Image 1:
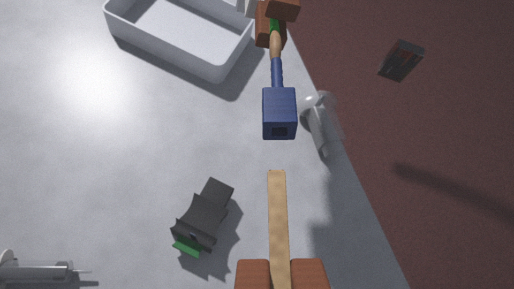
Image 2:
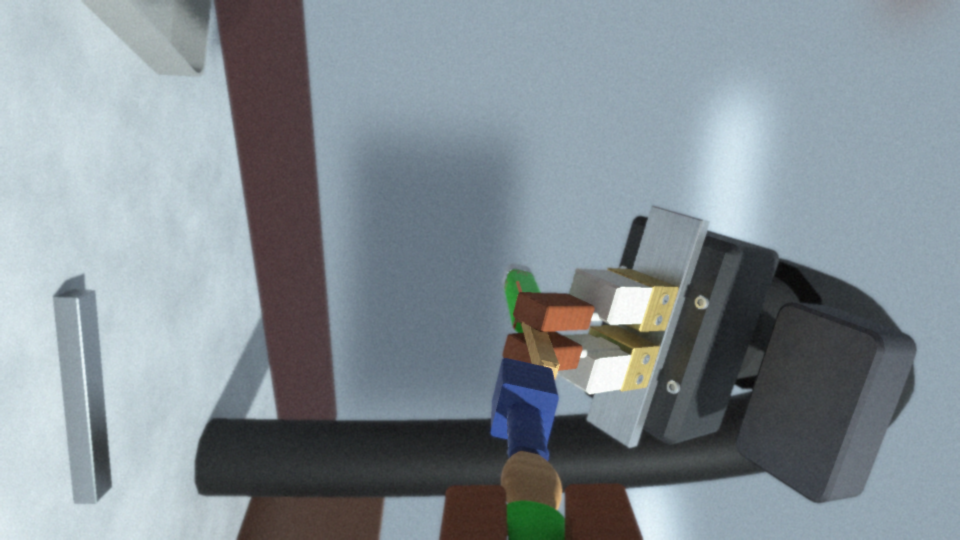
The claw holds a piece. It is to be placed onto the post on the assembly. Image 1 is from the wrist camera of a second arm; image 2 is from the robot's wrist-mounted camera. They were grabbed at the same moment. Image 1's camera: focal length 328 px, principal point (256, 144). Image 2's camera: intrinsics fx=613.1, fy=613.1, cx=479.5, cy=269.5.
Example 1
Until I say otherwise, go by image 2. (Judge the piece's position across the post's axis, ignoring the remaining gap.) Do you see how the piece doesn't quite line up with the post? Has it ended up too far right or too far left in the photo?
It's ended up too far left.
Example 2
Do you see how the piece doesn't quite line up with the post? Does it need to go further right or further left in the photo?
It needs to go further right.
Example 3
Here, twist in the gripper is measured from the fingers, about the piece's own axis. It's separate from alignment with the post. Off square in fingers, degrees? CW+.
+14°
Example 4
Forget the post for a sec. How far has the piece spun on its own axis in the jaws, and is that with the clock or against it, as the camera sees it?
14 degrees with the clock
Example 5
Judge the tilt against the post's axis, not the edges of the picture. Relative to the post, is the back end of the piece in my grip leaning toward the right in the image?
No
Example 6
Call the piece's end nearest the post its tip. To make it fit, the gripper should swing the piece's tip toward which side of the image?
Left
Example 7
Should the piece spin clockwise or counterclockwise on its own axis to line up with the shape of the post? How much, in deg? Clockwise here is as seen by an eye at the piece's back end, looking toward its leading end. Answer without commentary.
1 degree clockwise
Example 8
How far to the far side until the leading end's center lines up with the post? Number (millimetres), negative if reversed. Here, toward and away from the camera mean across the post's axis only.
6.6
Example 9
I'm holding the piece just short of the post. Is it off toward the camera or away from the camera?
It's off toward the camera.
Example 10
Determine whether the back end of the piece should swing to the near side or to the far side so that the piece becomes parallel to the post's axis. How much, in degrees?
1 degree to the far side
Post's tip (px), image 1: (275, 172)
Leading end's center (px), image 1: (279, 131)
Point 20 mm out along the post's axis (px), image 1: (273, 116)
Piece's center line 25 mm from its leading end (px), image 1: (276, 78)
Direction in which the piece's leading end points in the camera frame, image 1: [0.01, 0.87, -0.50]
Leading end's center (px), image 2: (521, 386)
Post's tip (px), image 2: (547, 372)
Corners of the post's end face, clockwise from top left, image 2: (541, 362), (558, 366), (554, 382), (537, 378)
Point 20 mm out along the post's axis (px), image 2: (558, 404)
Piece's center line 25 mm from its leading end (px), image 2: (526, 437)
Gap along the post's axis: 19.5 mm
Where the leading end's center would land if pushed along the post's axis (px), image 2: (515, 356)
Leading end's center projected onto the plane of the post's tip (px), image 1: (282, 182)
